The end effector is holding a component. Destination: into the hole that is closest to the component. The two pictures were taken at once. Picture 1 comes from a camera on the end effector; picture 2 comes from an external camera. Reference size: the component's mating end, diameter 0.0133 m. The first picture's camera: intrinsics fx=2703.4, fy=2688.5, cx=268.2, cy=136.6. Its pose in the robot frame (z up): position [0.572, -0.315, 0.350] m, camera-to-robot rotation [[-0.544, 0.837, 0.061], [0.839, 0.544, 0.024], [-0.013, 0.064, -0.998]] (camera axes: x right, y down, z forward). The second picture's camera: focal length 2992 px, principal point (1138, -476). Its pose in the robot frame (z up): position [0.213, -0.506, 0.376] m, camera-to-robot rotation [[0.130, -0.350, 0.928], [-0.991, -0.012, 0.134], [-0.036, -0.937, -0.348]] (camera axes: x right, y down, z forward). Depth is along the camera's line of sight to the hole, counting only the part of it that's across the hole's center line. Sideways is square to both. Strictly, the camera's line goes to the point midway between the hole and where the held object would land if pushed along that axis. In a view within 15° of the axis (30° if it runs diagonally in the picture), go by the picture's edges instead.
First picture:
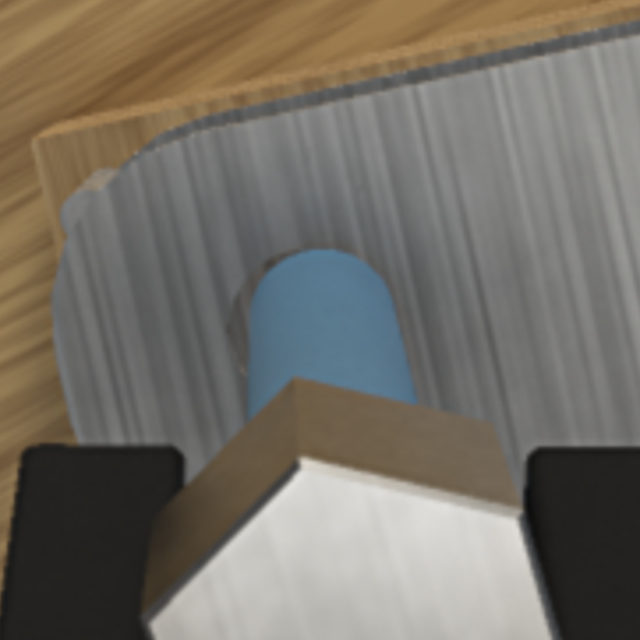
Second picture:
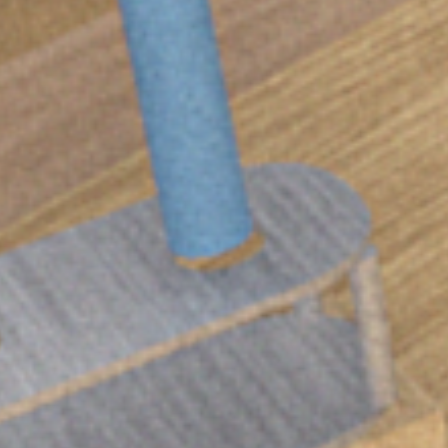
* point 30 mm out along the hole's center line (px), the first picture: (308, 377)

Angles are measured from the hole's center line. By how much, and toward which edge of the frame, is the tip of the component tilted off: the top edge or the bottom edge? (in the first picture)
5° toward the top edge

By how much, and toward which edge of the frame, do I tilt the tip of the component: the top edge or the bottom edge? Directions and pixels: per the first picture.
5° toward the bottom edge
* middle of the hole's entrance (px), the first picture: (308, 327)
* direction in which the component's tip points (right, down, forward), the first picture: [-0.01, -0.15, 0.99]
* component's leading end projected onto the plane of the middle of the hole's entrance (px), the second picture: (212, 249)

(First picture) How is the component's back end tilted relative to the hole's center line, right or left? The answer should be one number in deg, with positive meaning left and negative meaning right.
-1
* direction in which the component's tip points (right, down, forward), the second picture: [0.09, 0.96, 0.28]
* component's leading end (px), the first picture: (322, 321)
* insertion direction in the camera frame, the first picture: [0.01, -0.06, 1.00]
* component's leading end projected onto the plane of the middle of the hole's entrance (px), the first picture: (321, 317)

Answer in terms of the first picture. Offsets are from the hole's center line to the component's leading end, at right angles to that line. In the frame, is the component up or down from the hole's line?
It's up from the line in the frame.

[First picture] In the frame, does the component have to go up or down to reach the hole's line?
It has to go down in the frame.
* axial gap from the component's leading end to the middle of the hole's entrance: 0.002 m
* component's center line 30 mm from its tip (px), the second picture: (176, 66)

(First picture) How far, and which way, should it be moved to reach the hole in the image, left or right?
1 mm left

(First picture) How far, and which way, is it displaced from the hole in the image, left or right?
1 mm right
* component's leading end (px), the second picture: (210, 236)
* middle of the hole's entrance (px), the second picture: (219, 244)
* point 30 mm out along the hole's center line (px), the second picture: (192, 81)

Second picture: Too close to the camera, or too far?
Too close.

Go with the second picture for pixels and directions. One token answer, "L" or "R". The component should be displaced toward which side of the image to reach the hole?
R

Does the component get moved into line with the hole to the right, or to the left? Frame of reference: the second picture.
right
